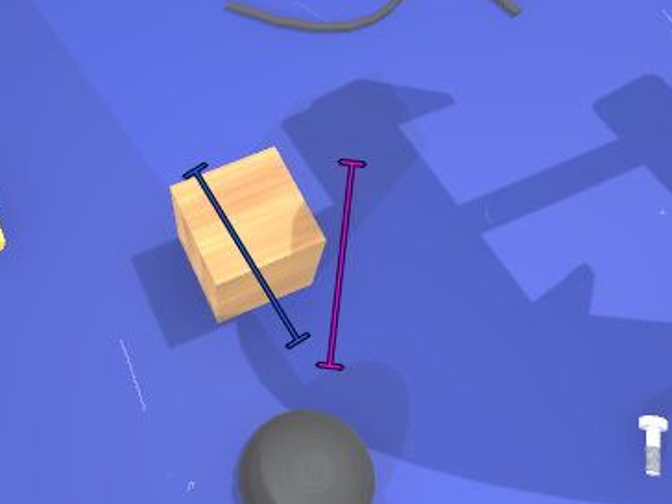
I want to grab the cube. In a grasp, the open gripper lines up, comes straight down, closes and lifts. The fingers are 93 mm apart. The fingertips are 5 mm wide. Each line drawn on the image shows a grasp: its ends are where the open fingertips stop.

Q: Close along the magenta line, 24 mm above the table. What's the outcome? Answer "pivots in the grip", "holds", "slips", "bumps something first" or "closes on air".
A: closes on air
